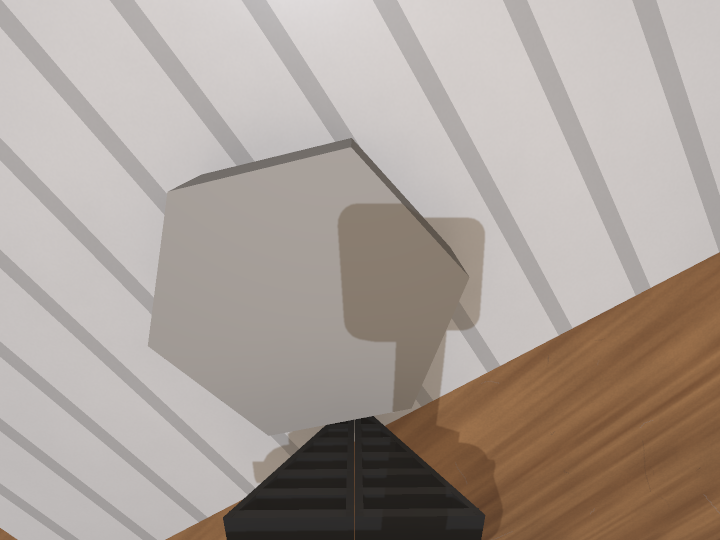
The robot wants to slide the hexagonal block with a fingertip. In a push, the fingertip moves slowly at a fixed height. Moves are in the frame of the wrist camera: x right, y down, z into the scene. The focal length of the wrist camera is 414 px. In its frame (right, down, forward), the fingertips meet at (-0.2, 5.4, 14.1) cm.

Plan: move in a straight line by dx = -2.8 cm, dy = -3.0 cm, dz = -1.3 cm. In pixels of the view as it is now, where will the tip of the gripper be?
(264, 347)

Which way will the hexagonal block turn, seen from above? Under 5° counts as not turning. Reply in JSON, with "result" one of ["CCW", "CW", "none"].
{"result": "CW"}
